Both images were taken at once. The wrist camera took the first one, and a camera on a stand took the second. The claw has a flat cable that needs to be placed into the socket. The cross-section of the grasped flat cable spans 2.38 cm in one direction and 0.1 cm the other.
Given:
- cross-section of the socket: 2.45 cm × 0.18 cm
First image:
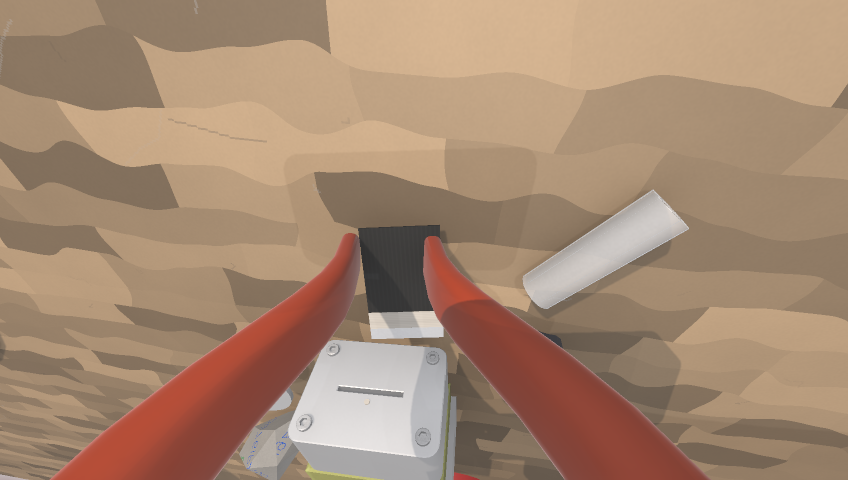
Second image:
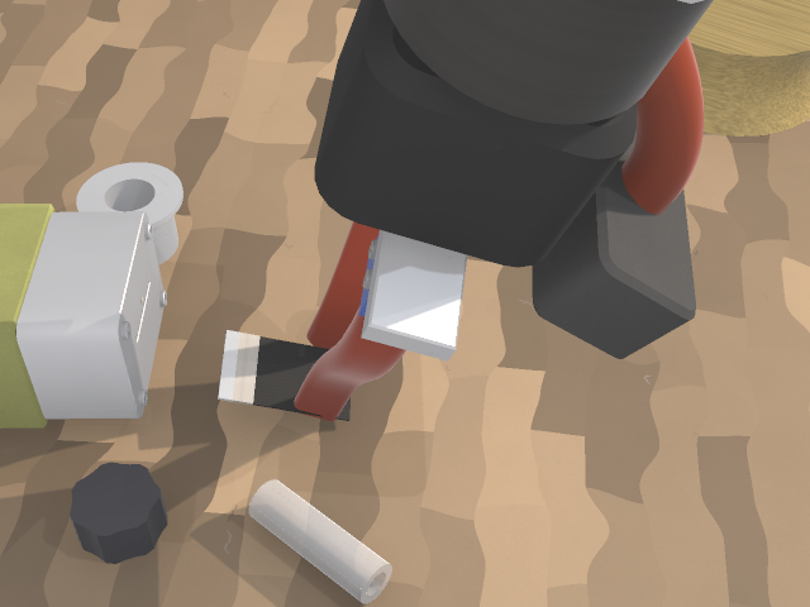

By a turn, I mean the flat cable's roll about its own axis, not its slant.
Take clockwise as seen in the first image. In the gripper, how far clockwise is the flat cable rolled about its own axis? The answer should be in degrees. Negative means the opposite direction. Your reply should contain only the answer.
6

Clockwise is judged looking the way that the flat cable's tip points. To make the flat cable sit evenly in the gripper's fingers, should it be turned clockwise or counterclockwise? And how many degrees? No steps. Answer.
6 degrees counterclockwise

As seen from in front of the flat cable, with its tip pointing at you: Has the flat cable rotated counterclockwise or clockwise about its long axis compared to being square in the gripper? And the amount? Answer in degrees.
6 degrees counterclockwise
